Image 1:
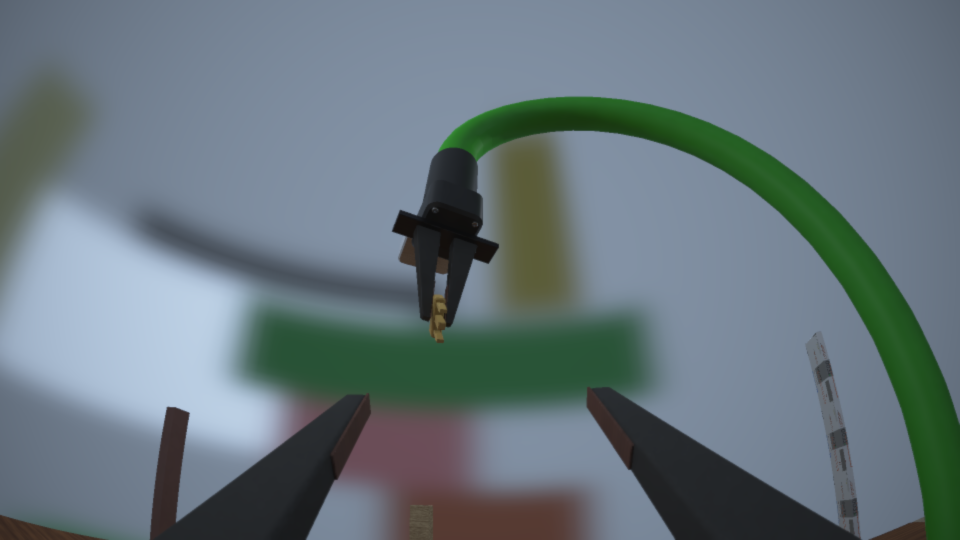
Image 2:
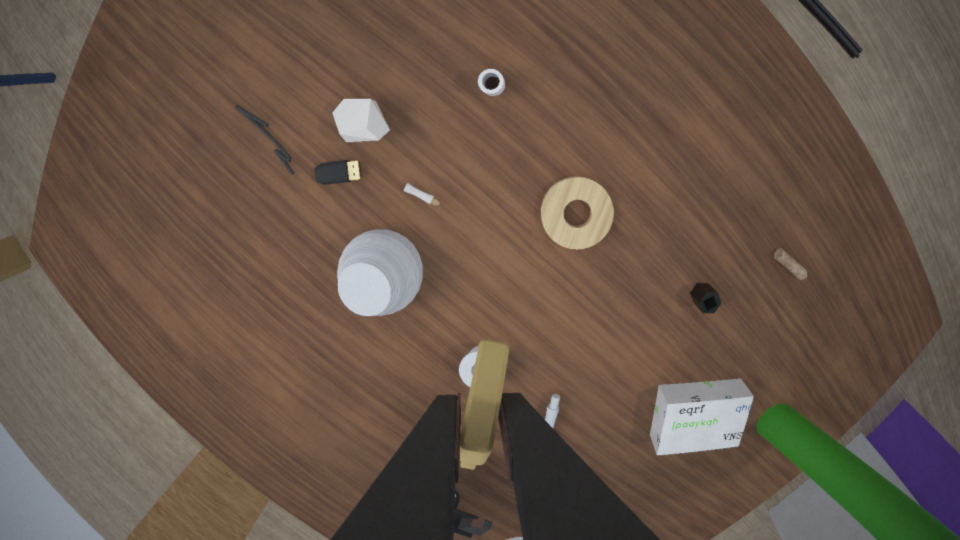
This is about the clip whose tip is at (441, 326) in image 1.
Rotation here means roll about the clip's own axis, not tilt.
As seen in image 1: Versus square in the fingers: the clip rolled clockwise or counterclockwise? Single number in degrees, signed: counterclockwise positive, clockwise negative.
12
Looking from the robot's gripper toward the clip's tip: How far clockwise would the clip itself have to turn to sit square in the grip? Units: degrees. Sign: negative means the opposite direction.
-12
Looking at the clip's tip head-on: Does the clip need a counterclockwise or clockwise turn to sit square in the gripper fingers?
clockwise
